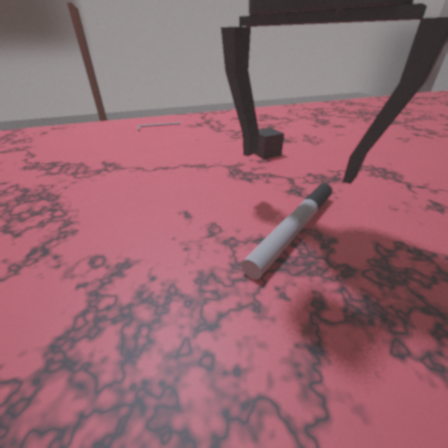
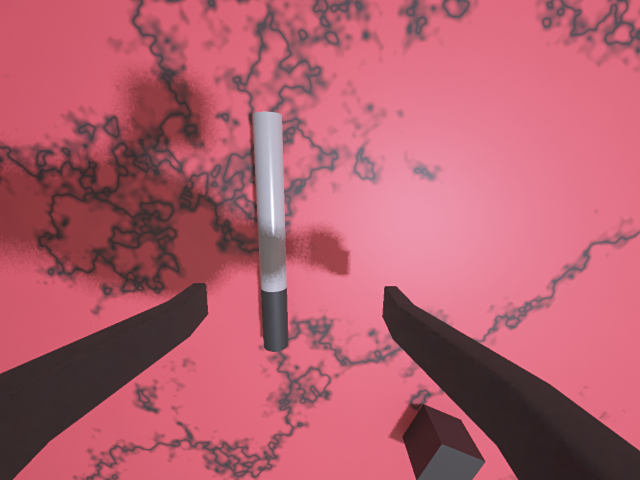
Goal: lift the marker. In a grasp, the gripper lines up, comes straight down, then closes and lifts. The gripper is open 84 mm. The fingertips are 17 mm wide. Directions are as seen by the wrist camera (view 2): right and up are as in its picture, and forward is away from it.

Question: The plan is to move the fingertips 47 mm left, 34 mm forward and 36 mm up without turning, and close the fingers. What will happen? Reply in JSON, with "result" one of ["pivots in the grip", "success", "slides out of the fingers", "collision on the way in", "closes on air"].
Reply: {"result": "success"}

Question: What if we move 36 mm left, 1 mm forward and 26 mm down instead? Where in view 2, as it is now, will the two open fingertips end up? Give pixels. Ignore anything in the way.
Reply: [132, 353] and [307, 355]

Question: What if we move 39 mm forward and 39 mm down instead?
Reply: [232, 349] and [369, 351]
